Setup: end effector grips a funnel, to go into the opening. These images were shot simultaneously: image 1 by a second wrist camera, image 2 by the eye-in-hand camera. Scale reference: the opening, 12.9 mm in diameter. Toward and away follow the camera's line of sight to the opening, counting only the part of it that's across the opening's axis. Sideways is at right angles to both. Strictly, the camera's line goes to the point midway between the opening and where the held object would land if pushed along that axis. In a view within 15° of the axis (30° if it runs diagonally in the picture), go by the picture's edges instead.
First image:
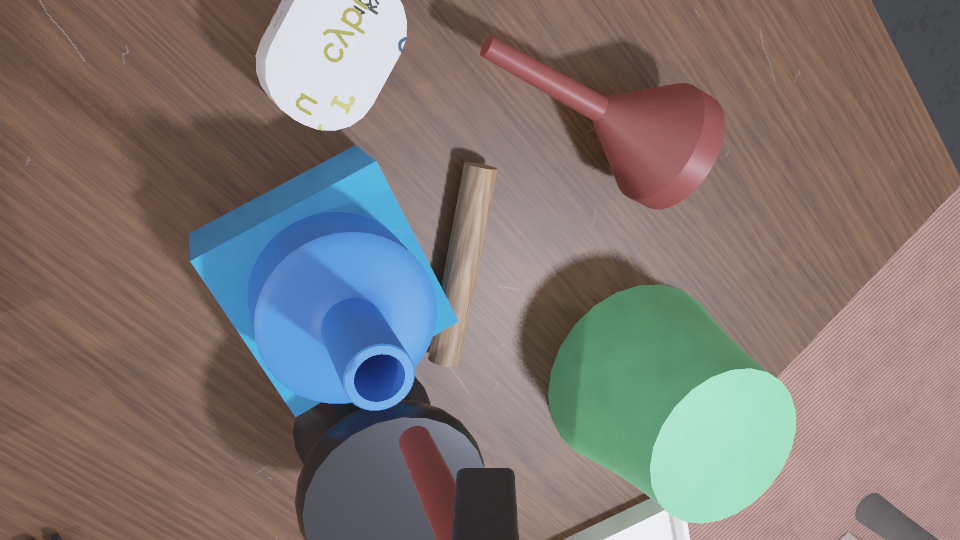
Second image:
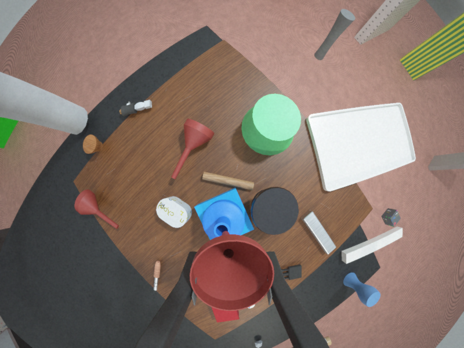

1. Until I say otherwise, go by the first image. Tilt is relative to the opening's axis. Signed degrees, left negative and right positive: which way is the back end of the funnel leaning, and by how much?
-2°
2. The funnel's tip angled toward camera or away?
toward
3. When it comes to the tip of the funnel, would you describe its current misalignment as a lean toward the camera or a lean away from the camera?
Toward
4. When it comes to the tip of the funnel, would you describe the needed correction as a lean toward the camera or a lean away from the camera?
Away
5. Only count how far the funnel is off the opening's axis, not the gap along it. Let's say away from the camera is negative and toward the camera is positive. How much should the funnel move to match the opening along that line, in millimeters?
+5.4 mm
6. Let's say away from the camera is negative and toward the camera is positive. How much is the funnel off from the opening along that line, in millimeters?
-5.4 mm
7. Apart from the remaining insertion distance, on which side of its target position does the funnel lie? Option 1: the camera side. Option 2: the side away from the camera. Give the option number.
2
